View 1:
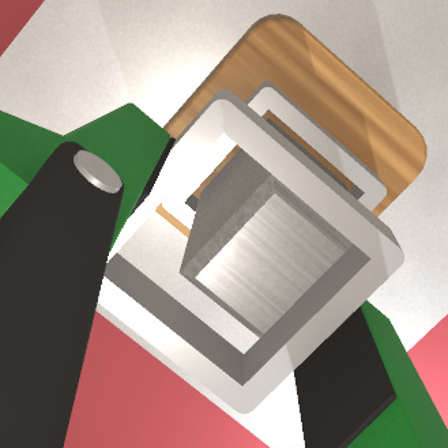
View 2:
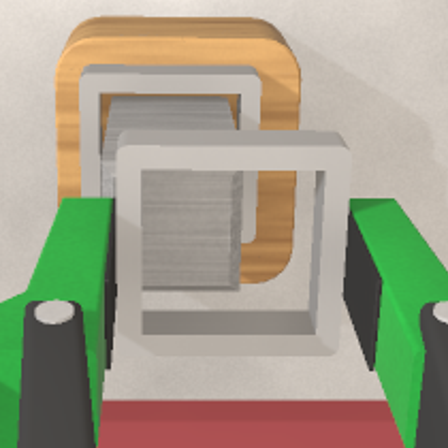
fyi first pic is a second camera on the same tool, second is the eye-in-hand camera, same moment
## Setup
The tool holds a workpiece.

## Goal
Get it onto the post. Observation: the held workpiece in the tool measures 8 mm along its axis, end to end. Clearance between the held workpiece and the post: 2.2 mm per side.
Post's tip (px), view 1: (279, 273)
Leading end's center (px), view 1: (235, 242)
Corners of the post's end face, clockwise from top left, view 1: (274, 193), (365, 269), (283, 350), (194, 277)
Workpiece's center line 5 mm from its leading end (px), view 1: (234, 255)
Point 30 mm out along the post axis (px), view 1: (288, 397)
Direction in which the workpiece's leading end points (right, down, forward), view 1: [0.03, -0.21, 0.98]
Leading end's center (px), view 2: (227, 233)
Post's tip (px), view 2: (171, 232)
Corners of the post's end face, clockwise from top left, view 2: (112, 176), (232, 177), (228, 285), (113, 285)
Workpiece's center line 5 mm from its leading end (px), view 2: (229, 246)
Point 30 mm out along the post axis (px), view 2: (174, 321)
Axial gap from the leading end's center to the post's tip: 1.0 mm
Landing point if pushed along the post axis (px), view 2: (227, 231)
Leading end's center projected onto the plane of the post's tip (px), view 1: (235, 239)
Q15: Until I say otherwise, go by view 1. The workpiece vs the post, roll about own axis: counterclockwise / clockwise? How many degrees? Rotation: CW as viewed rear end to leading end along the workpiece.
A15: 0 degrees
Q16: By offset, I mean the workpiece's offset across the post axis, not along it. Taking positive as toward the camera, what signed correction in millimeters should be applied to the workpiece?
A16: -5.8 mm
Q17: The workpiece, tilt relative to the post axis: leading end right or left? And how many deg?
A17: 0 degrees
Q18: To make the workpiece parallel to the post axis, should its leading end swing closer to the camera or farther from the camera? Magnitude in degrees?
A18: 0 degrees
